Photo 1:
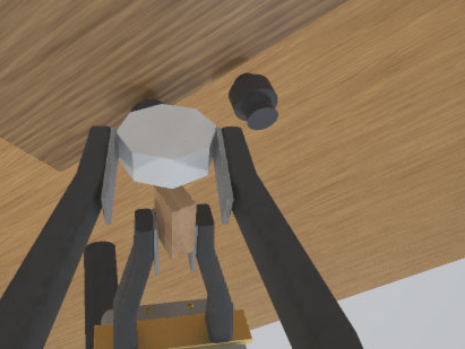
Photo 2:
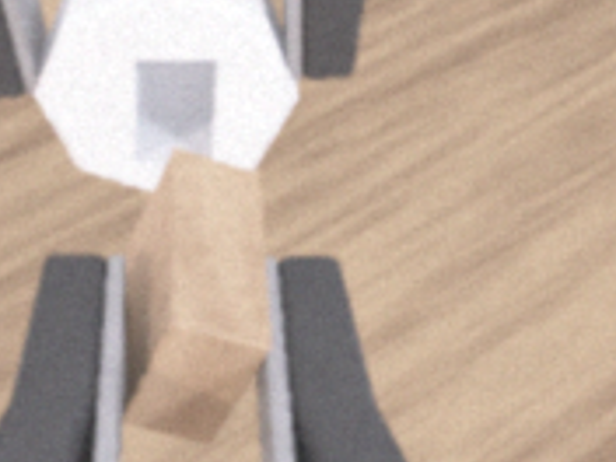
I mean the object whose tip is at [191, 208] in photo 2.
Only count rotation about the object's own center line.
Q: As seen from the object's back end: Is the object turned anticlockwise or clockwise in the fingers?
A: Clockwise

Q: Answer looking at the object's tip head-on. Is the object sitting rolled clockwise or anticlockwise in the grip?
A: Anticlockwise

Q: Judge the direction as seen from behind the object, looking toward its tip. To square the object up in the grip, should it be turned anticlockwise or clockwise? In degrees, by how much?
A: 20° anticlockwise
